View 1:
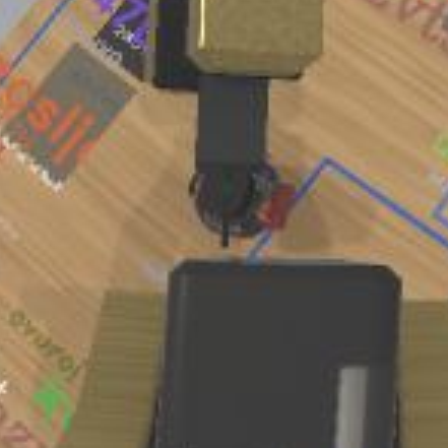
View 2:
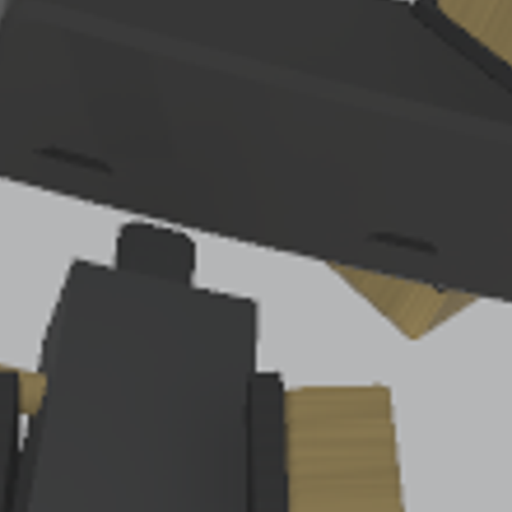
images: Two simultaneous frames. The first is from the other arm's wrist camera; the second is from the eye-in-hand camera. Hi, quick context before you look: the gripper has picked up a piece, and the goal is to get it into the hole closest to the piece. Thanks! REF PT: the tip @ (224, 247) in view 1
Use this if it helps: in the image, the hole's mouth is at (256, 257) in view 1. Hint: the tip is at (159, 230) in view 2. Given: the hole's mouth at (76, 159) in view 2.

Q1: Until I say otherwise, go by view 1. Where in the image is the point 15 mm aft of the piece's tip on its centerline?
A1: (231, 137)

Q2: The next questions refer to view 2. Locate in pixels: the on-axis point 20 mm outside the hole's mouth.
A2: (56, 332)

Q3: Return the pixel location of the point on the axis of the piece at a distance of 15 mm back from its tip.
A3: (145, 357)

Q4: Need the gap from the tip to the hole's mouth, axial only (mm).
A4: 1.3

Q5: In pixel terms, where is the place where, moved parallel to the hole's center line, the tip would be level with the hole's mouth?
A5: (160, 220)

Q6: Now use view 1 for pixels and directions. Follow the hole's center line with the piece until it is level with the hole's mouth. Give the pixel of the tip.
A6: (223, 256)

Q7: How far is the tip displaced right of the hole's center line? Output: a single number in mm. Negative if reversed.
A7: -4.4

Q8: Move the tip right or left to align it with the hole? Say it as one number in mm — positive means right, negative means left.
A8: 4.4

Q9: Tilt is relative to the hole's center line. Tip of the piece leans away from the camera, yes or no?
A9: No

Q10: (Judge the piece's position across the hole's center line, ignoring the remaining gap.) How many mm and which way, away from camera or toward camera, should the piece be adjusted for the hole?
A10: 8.5 mm away from the camera.

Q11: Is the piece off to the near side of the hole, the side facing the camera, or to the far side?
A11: near
